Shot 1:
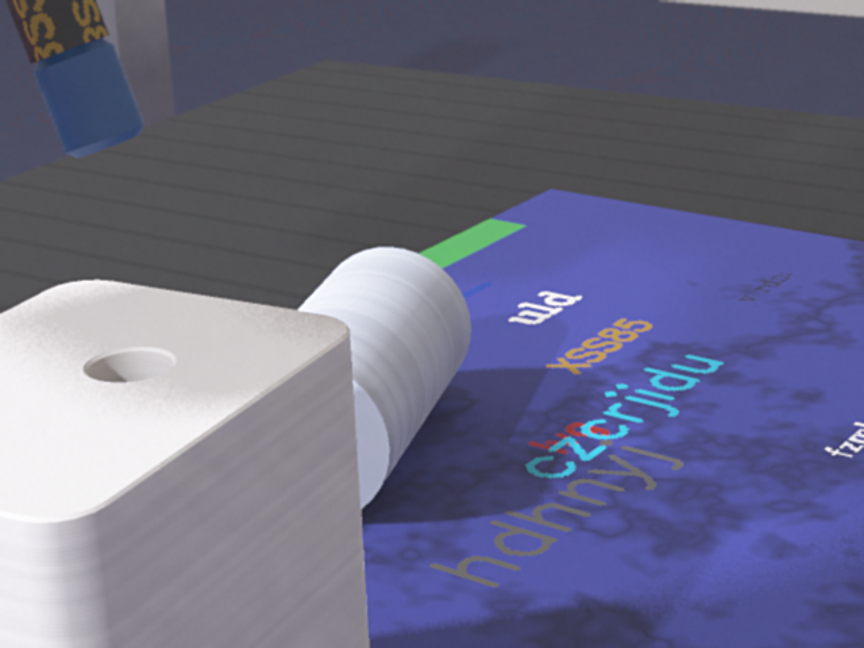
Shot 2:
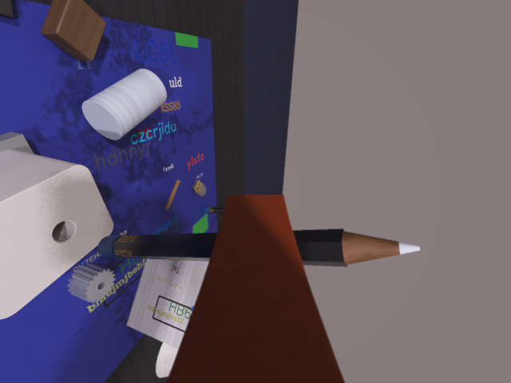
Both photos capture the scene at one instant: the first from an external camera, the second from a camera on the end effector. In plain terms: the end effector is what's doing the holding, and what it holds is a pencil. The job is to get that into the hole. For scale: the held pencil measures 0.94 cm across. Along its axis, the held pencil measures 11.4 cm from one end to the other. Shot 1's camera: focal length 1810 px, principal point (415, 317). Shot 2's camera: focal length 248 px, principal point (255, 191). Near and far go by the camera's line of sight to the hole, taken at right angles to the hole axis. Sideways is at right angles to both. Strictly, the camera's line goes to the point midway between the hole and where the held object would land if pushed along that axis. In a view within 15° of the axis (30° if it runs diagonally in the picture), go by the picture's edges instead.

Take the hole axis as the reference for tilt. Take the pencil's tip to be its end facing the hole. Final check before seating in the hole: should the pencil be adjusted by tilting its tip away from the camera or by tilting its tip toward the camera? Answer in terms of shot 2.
It should be adjusted by tilting its tip 17° toward the camera.
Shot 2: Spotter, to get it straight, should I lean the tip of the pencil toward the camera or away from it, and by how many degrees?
Toward the camera, 17°
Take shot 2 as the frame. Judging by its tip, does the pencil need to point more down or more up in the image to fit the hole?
up
